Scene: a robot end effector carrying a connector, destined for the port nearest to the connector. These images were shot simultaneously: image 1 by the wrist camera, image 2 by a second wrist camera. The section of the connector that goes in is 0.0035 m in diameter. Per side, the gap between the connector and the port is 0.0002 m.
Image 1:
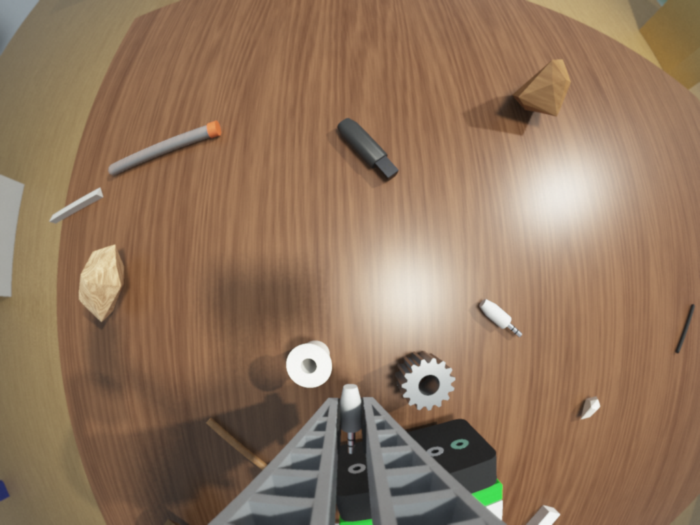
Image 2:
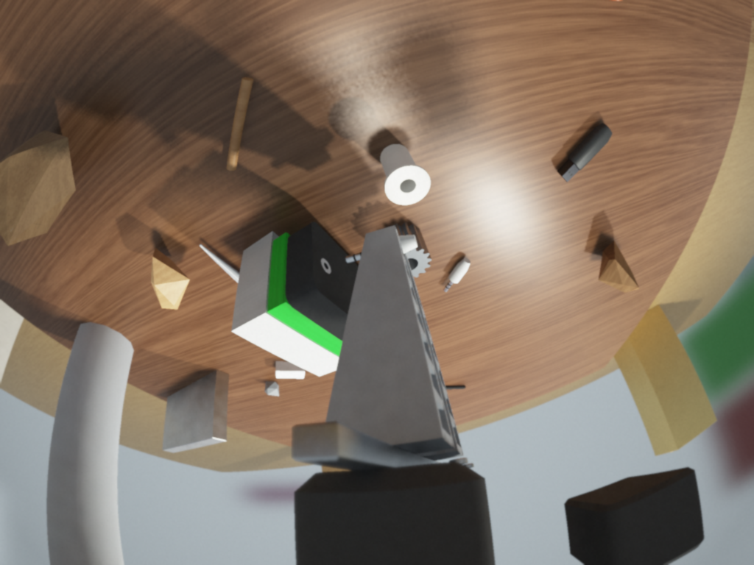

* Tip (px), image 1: (351, 452)
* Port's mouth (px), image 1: (356, 468)
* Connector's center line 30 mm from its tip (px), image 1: (350, 395)
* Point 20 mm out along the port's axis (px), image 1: (348, 434)
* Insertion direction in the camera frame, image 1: [0.19, 0.98, -0.11]
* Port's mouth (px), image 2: (326, 265)
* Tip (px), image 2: (346, 260)
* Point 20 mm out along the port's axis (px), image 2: (360, 247)
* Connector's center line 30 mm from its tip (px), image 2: (406, 243)
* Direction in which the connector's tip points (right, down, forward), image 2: [-0.94, 0.25, 0.22]
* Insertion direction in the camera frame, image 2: [-0.86, 0.42, 0.28]
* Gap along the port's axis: 11.8 mm
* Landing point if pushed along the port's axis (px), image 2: (326, 270)
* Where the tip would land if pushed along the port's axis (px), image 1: (356, 472)
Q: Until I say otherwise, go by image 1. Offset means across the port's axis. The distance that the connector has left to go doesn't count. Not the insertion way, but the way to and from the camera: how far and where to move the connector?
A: 3.4 mm farther from the camera
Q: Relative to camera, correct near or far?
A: Far
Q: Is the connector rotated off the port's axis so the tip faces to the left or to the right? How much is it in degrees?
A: Left, 9 degrees
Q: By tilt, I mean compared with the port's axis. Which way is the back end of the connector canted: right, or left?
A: It's canted right.
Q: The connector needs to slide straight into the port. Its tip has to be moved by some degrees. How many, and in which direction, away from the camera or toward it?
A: 7 degrees, toward the camera.
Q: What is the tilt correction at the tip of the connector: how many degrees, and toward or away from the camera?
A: 7° toward the camera
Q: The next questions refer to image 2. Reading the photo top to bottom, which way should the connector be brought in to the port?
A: Toward the top
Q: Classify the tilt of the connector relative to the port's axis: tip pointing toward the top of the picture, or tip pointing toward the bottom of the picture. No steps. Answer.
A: Up
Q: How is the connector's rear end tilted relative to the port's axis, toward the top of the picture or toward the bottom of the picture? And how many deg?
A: Down, 11 degrees
